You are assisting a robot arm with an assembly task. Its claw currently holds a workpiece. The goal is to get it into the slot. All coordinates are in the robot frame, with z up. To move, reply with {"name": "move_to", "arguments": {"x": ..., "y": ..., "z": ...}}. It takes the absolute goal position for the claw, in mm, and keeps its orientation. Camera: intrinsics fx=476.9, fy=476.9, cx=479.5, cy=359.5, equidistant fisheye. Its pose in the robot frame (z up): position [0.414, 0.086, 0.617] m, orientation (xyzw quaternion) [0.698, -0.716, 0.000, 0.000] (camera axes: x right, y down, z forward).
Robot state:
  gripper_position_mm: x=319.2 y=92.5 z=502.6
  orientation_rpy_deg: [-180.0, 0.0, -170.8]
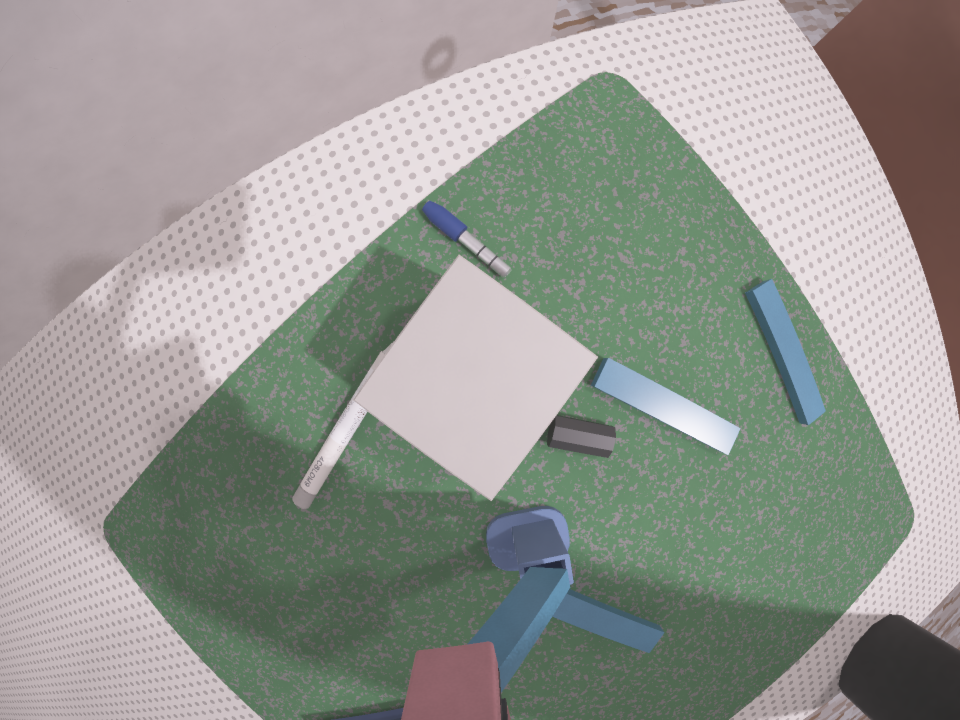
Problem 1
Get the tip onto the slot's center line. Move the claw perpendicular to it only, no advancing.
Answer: {"name": "move_to", "arguments": {"x": 315.1, "y": 92.6, "z": 502.6}}
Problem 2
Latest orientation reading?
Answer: [-180.0, 0.0, -170.8]
